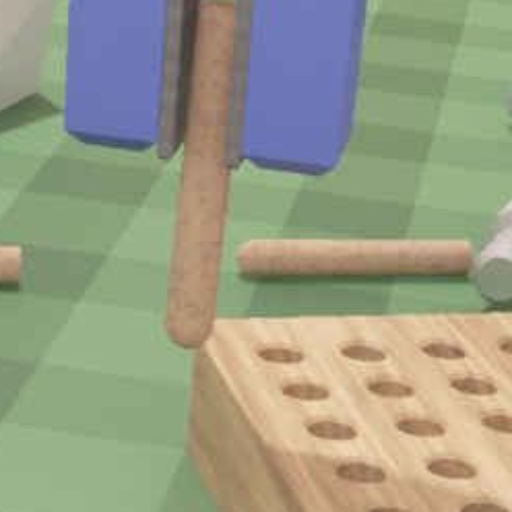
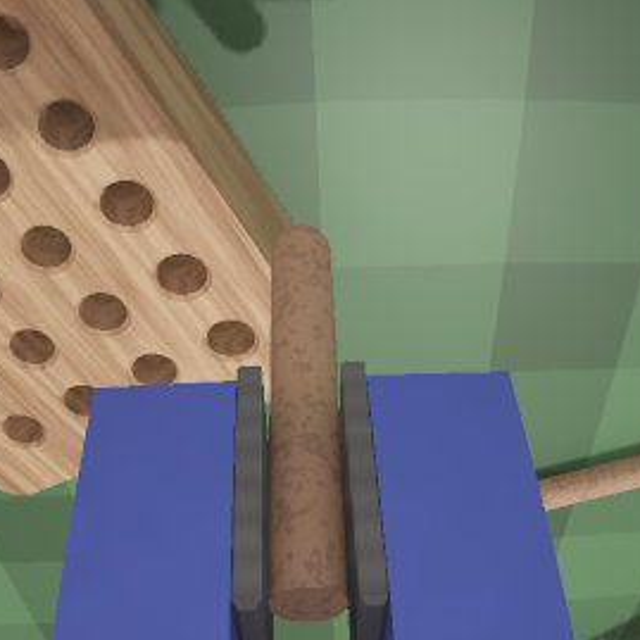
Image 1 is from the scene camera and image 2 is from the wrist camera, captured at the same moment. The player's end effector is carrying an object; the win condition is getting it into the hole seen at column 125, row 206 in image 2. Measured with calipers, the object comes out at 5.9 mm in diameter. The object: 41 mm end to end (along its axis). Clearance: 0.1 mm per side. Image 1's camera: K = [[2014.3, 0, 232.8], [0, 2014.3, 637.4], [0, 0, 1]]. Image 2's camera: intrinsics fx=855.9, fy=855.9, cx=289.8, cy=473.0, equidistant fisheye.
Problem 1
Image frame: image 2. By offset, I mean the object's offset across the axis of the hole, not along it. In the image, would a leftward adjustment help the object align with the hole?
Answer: Yes
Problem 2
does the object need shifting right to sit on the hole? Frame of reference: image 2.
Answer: no
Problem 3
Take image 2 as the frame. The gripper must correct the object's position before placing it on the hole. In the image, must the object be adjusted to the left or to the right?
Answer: To the left
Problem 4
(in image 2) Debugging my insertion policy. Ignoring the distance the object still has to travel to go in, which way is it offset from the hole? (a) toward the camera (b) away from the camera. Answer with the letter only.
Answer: a
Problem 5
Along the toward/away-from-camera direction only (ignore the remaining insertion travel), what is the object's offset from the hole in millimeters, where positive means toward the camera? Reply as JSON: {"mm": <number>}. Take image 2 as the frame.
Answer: {"mm": 3}
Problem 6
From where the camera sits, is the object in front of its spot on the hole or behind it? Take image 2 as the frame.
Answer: in front
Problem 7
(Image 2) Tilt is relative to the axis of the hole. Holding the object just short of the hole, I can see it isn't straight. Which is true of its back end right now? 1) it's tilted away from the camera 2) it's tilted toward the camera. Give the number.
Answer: 1
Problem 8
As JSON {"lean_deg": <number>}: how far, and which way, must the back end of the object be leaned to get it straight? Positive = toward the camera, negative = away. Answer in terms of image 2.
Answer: {"lean_deg": 5}
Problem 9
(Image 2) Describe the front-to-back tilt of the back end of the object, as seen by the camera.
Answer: Leaning away from the camera
